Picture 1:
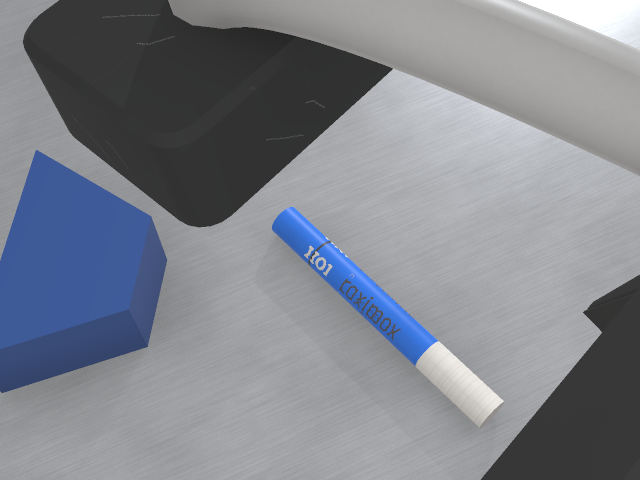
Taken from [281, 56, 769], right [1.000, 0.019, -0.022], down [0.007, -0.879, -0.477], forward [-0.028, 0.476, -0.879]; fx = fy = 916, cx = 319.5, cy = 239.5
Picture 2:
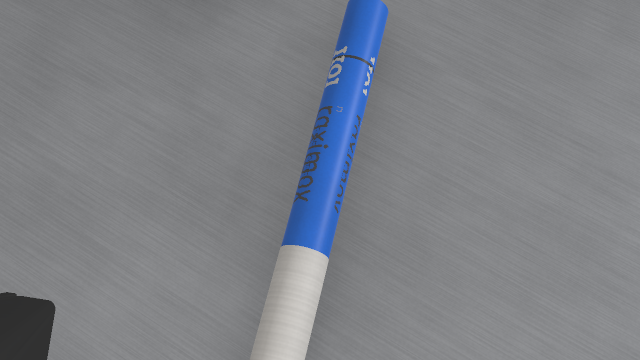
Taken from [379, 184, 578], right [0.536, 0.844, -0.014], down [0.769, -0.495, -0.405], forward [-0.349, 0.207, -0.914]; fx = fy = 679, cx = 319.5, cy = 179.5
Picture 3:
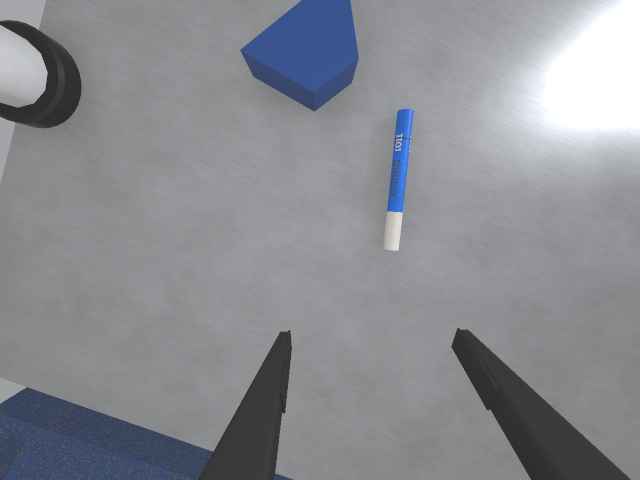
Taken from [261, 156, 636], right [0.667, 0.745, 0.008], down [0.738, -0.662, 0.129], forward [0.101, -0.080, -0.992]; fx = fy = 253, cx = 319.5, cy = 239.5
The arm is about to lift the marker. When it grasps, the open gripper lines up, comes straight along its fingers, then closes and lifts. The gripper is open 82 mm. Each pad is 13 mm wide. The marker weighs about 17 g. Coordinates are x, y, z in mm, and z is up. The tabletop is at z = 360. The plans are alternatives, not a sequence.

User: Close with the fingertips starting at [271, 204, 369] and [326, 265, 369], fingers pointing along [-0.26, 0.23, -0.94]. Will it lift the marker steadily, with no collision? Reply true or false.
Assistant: true

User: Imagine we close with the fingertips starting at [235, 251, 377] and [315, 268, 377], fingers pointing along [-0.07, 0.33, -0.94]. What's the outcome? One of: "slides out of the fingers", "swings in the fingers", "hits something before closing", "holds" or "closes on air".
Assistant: slides out of the fingers

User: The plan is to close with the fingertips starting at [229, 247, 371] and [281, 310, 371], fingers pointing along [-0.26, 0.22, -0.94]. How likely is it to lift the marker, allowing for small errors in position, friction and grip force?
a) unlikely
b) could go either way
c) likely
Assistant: c
